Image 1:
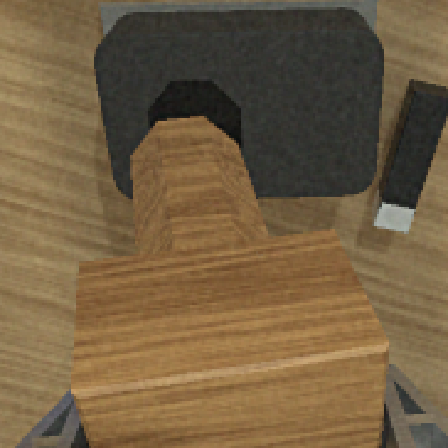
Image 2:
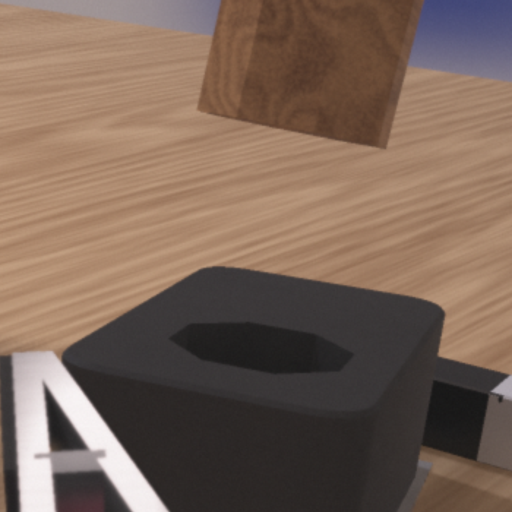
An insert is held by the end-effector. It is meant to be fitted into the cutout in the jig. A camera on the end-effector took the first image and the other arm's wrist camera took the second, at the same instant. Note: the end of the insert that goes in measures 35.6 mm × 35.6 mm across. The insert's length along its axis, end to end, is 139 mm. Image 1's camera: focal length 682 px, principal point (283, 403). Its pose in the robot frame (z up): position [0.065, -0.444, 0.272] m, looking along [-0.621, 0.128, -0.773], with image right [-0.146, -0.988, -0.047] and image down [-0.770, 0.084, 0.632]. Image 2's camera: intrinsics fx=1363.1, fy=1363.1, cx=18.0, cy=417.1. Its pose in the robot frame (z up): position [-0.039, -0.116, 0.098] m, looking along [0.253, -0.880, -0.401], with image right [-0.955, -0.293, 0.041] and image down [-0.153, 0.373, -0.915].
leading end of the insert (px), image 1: (187, 171)
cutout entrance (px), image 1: (195, 129)
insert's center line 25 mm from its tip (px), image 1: (194, 205)
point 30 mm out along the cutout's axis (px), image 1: (190, 156)
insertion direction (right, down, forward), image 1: [-0.04, -0.63, 0.77]
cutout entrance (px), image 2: (261, 346)
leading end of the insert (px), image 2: (291, 129)
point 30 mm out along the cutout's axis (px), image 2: (281, 202)
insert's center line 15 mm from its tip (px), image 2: (310, 52)
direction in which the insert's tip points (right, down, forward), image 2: [-0.19, 0.96, 0.22]
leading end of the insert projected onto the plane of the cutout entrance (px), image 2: (261, 346)
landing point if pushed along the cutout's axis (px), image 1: (195, 129)
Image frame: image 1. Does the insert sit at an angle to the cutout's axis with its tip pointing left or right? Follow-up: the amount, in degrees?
9.0° left
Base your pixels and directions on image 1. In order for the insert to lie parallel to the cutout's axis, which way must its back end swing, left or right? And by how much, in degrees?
9.0° left
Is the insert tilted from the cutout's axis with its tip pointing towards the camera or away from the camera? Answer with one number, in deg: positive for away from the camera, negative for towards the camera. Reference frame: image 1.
-1.4
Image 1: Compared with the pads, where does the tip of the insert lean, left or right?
left
